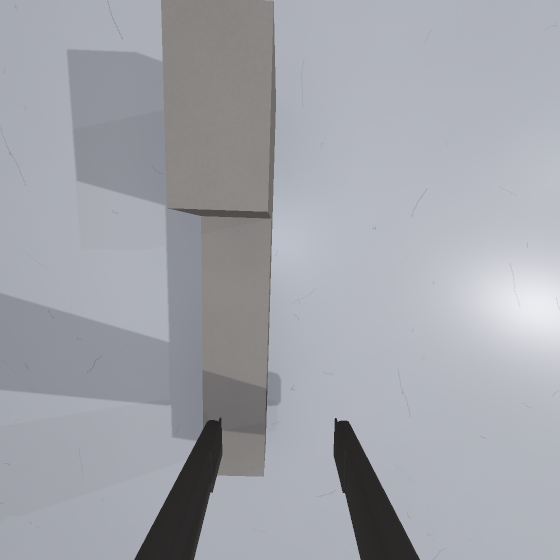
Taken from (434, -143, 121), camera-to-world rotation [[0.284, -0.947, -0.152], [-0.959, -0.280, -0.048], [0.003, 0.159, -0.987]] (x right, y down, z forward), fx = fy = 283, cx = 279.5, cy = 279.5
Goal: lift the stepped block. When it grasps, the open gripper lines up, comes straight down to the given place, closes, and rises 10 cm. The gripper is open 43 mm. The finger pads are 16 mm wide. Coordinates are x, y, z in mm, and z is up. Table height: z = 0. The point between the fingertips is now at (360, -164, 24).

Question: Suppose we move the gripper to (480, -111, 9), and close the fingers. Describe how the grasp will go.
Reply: It's held firmly, and lifts cleanly.
